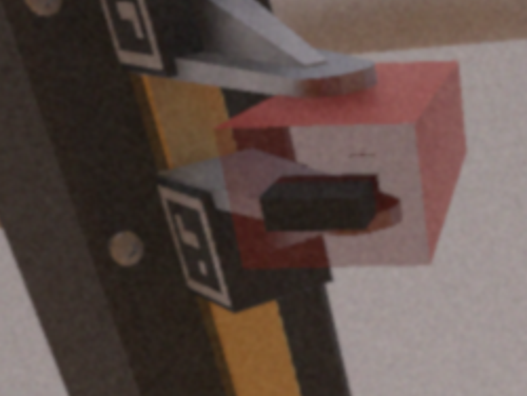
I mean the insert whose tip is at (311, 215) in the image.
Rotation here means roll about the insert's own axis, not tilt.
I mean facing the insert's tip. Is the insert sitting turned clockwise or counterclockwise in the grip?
Clockwise
